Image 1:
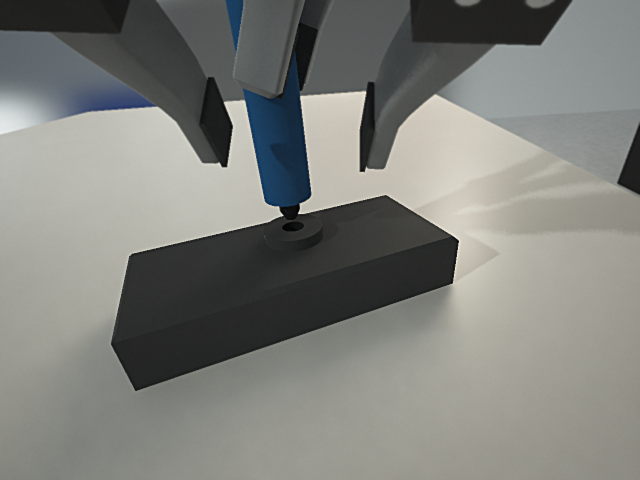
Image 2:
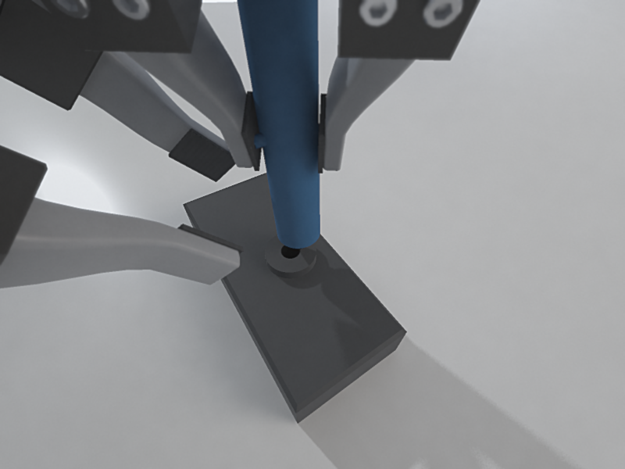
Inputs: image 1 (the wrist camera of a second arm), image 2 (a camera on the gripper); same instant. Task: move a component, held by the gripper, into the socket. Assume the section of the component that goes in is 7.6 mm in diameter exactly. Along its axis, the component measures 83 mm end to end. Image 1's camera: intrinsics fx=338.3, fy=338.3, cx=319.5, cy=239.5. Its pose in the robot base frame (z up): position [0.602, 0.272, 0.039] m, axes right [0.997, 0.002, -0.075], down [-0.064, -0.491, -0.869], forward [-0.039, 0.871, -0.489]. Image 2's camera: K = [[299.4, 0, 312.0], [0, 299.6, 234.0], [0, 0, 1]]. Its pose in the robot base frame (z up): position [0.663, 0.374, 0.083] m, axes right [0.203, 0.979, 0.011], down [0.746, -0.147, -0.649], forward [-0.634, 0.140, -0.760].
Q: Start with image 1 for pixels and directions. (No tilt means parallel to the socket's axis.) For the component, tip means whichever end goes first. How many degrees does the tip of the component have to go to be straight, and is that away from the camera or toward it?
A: 1.8°, toward the camera

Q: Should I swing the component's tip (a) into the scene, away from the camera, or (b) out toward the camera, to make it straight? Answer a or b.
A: b

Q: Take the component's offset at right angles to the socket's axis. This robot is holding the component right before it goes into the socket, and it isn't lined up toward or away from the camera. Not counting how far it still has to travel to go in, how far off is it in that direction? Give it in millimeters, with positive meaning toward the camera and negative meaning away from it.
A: -4.2 mm
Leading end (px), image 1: (291, 217)
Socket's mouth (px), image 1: (293, 226)
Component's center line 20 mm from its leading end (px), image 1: (283, 165)
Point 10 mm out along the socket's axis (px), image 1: (289, 200)
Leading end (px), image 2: (300, 245)
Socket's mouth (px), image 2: (290, 250)
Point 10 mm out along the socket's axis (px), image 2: (289, 235)
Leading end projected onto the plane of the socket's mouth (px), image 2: (300, 247)
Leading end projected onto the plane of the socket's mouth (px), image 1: (291, 221)

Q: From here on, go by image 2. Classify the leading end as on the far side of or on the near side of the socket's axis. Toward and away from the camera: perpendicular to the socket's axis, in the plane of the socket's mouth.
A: Far side

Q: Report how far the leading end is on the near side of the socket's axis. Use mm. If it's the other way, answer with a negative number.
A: -1.3
